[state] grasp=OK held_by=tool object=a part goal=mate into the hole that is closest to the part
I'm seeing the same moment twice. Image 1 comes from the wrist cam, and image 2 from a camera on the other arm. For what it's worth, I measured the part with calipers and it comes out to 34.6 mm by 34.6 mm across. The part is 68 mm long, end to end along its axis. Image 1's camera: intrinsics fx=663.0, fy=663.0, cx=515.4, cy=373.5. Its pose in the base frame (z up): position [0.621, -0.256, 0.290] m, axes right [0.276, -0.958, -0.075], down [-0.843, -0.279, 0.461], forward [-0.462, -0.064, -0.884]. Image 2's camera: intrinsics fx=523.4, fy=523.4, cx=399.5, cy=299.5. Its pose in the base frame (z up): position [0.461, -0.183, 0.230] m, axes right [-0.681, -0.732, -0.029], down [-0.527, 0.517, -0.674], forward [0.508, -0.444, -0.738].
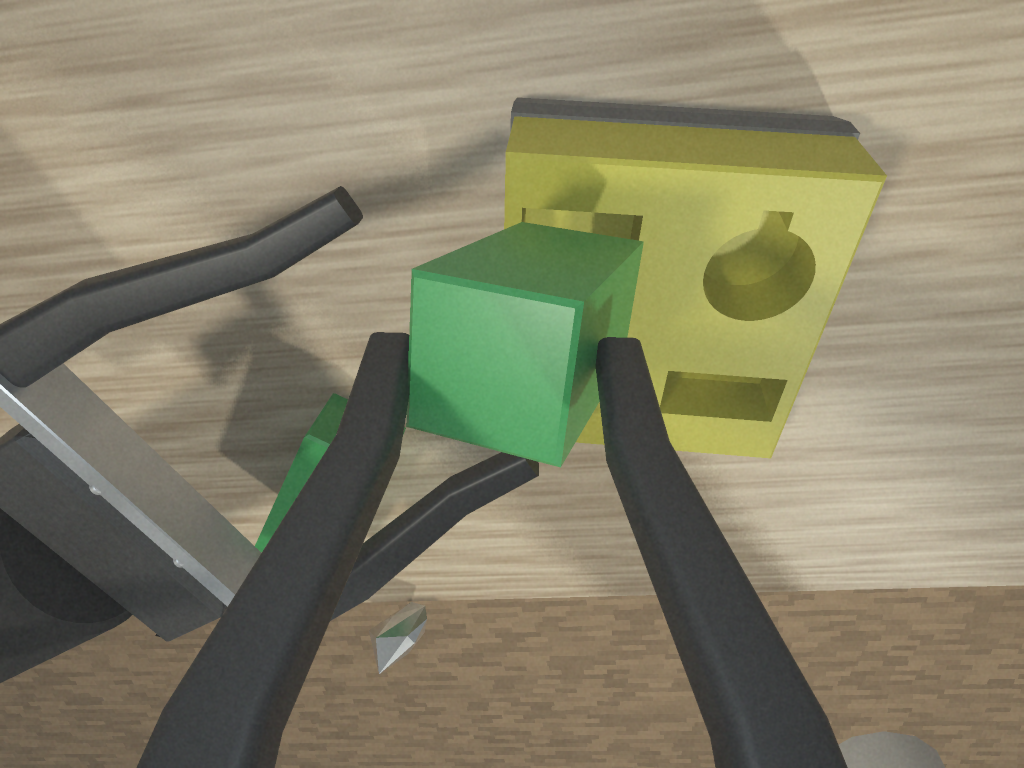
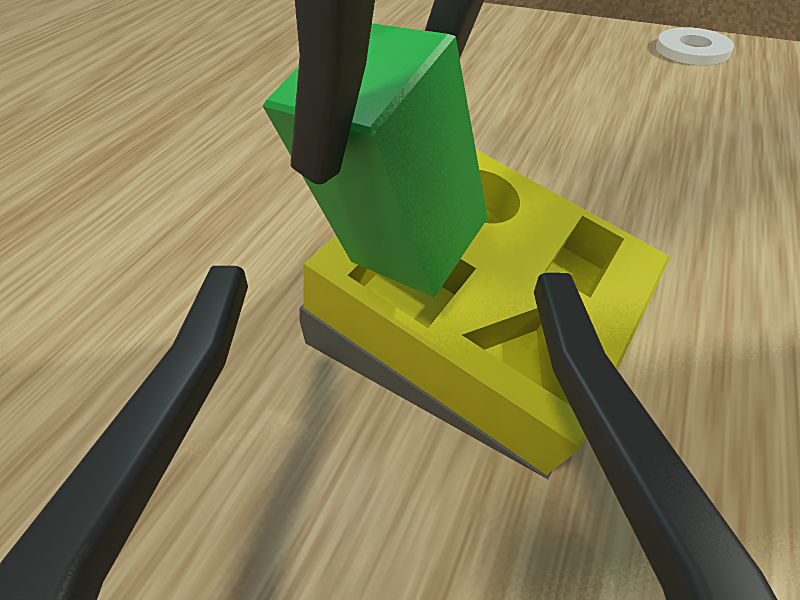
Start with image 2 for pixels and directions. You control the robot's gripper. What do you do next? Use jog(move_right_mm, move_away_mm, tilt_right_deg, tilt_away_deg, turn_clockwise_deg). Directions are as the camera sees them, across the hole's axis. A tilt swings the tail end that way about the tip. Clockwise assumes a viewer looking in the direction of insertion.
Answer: jog(0.9, 0.3, 22, 9, 0)
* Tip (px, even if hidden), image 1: x=574, y=291
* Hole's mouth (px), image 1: x=576, y=264
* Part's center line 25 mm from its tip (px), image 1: x=549, y=314
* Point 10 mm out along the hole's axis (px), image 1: x=576, y=281
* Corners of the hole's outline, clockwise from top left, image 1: x=522, y=207, x=643, y=215, x=626, y=315, x=518, y=307
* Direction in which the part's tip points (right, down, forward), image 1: [0.33, -0.34, 0.88]
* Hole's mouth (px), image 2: x=413, y=271
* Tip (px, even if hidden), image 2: x=419, y=242
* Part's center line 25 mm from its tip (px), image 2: x=401, y=192
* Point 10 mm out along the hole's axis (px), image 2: x=418, y=254
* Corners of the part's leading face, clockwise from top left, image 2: x=406, y=196, x=483, y=221, x=433, y=295, x=356, y=262
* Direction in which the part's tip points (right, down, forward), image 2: [0.25, 0.52, 0.82]
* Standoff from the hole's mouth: 16.4 mm
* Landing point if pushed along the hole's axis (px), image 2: x=411, y=271
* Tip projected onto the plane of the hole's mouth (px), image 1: x=575, y=261
